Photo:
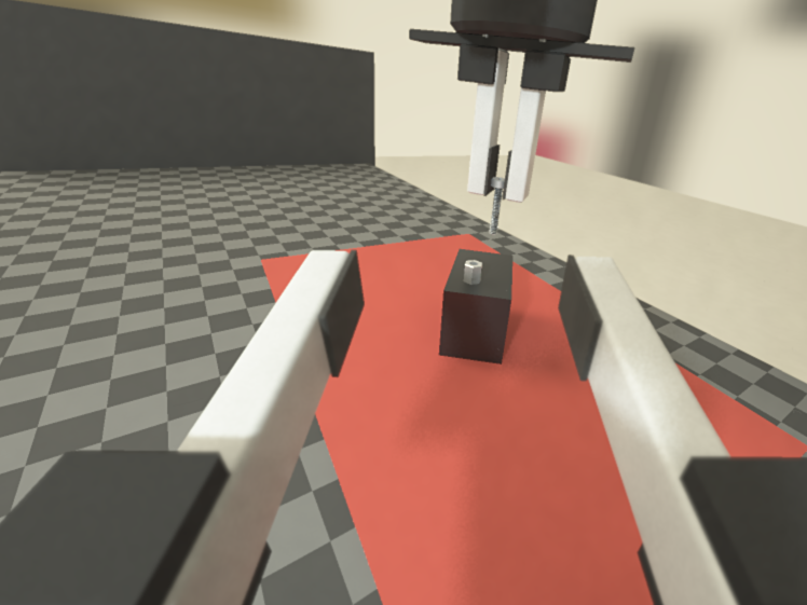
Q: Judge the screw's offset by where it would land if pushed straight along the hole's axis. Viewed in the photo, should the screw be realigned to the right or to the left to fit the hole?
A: Left
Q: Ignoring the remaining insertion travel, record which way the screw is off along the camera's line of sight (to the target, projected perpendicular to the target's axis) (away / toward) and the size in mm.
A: Away, 19 mm
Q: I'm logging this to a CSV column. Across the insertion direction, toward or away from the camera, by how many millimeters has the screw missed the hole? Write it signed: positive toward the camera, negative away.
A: -19
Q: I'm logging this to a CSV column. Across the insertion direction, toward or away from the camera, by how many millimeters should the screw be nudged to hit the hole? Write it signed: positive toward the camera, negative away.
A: 19
